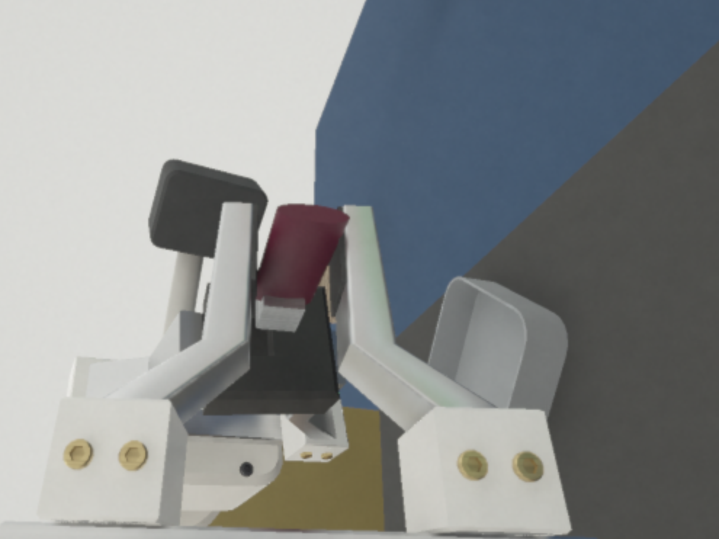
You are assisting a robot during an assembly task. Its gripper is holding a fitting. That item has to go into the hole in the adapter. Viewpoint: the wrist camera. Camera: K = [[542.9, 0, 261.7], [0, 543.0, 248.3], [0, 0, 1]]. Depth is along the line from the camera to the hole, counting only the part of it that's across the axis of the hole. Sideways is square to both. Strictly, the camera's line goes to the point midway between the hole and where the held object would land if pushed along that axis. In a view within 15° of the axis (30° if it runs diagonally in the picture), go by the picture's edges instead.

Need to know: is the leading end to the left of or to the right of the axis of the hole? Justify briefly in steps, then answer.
Leading end at [275, 313], hole at [253, 336]
Gap along the axis ≈ 14.2 mm
Pushed straight in, it lands at [263, 336]
Its miss has a component of 9.6 px to the right
Scale that way ≈ 3.95 px/mm
Offset = 9.6 / 3.95 = 2.4 mm
Final answer: right
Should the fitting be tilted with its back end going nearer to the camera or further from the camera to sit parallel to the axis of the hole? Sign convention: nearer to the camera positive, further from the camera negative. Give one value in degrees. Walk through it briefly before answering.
If it were straight, the fitting would be seen about 27° from end-on
It's seen about 33° from end-on
Its back end leans 33 - 27 = 6° further from the camera, so its leading end points nearer to the camera
Final answer: 6
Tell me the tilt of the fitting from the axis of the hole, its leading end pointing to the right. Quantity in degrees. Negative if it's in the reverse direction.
3
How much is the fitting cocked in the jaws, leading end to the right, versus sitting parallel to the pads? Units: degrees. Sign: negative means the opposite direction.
-9
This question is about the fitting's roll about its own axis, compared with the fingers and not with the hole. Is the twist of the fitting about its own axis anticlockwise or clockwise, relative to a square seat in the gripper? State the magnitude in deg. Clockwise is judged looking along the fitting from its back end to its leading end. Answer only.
anticlockwise, 1°
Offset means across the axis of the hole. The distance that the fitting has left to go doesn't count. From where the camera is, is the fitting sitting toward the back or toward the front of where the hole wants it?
back
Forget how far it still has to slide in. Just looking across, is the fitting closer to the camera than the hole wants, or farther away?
farther away
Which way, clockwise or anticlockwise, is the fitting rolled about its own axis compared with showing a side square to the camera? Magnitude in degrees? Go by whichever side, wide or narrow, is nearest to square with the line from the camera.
anticlockwise, 19°
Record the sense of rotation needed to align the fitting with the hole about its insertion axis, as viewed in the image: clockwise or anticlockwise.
anticlockwise
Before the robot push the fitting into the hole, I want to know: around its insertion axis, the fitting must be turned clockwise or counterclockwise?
Counterclockwise
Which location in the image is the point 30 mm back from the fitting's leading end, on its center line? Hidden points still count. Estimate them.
[306, 233]
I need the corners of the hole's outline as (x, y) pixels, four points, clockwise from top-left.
[232, 317], [271, 318], [274, 356], [233, 355]
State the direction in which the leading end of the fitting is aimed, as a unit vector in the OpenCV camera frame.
[-0.18, 0.60, 0.78]
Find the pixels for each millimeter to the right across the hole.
4.0
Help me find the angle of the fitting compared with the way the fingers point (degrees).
98°
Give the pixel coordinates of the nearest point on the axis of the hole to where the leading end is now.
[263, 313]
